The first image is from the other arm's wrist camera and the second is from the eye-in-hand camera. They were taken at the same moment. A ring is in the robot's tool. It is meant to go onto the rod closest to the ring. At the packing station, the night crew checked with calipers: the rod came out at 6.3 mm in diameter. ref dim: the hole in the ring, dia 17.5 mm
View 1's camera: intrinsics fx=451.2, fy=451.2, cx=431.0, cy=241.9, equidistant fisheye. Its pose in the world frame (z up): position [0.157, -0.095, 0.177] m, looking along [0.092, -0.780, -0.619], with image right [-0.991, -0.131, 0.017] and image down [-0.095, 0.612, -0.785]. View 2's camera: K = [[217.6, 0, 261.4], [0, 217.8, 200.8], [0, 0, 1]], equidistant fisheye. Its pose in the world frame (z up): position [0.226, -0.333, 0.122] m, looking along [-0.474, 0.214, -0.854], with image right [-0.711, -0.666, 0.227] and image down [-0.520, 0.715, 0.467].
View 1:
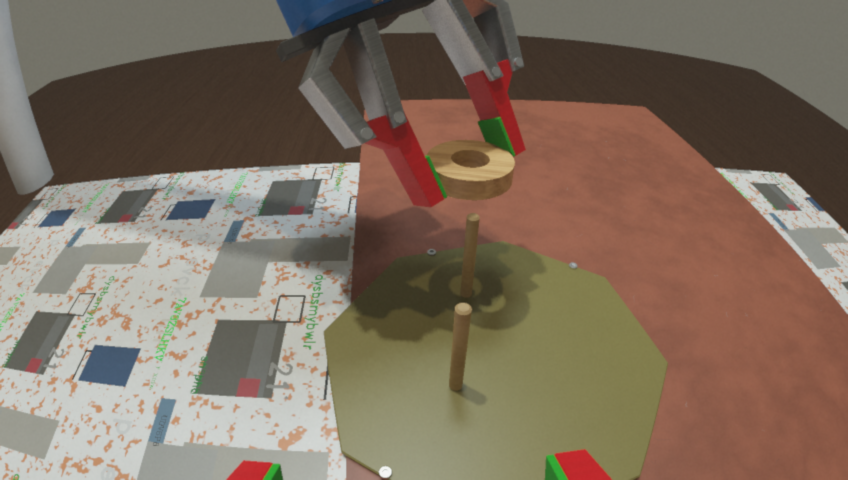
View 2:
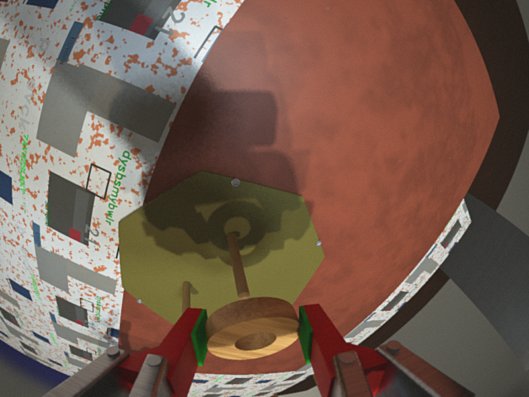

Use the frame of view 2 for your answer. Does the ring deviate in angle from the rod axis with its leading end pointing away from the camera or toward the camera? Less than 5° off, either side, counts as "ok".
ok
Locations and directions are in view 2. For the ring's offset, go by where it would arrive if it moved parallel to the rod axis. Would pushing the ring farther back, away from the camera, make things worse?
No
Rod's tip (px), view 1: (473, 215)
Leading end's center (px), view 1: (469, 177)
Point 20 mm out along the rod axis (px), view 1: (476, 178)
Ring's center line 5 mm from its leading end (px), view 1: (469, 167)
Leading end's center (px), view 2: (251, 323)
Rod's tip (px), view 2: (244, 297)
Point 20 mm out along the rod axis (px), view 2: (252, 331)
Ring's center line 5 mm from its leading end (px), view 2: (253, 332)
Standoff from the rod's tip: 18.5 mm
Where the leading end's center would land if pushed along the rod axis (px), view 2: (243, 291)
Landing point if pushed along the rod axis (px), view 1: (466, 210)
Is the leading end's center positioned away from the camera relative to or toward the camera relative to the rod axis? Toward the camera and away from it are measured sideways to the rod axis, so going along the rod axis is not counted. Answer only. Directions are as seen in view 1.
Away
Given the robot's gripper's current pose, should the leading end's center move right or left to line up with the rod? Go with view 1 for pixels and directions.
Right
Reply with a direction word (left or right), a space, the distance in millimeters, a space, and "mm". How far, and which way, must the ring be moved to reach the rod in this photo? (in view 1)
right 3.3 mm
